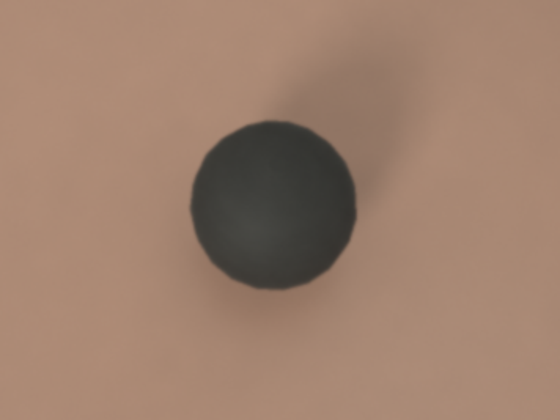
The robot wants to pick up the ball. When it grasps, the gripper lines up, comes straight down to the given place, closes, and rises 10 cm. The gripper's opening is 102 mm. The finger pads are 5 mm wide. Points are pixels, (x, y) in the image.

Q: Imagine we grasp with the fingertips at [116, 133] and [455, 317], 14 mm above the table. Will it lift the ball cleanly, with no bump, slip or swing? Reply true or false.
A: true
